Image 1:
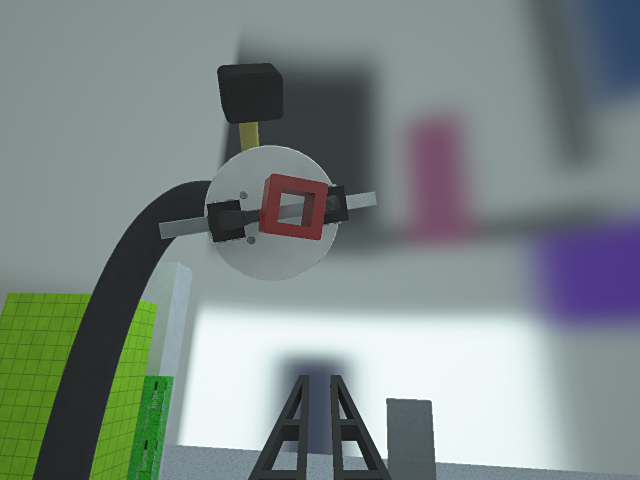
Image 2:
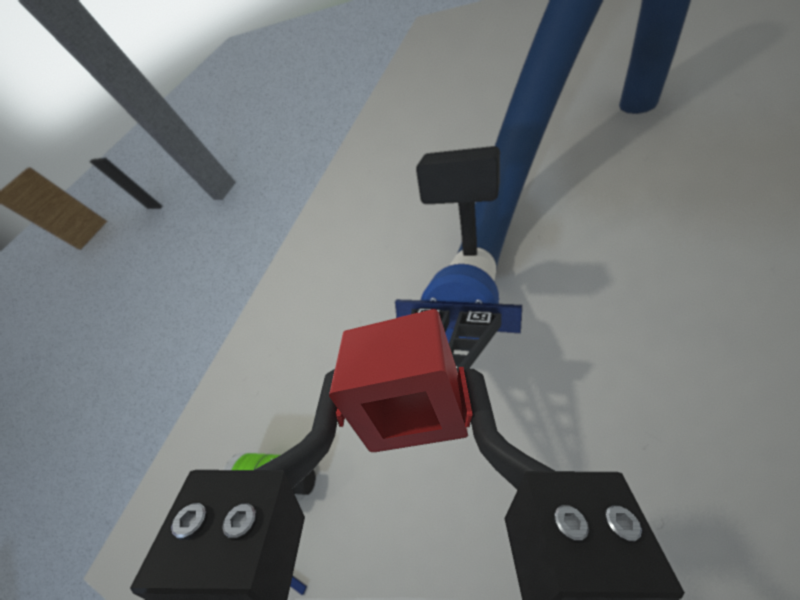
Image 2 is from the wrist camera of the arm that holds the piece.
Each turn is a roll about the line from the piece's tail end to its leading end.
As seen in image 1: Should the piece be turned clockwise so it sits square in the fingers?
no
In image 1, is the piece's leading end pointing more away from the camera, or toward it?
toward
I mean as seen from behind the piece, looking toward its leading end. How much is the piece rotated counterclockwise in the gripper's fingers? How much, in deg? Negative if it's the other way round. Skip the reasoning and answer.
17
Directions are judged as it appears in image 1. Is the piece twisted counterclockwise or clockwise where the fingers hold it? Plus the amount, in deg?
clockwise, 17 degrees
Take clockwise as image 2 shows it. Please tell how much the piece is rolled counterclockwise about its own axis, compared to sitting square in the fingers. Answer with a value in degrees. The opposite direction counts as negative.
17
